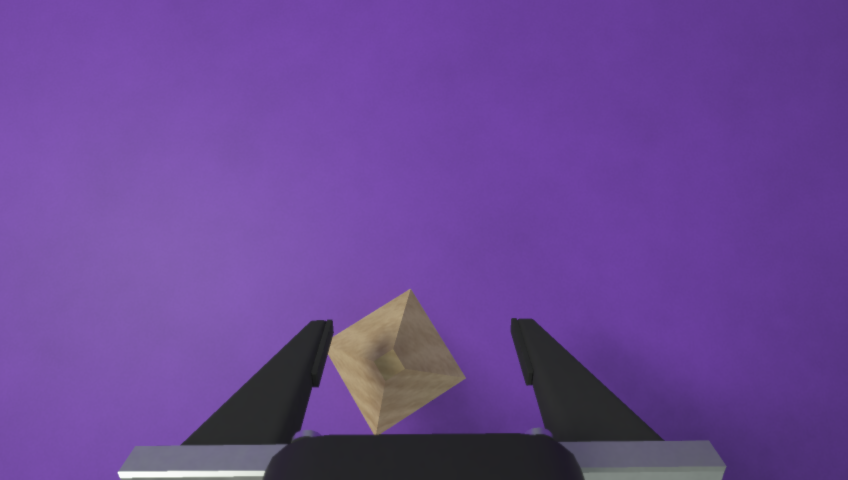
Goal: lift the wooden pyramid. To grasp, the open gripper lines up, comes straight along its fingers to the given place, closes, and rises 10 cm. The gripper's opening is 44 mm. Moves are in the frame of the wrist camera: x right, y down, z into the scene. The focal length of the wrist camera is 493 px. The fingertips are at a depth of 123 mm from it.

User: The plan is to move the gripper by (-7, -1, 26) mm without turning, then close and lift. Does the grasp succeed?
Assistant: No
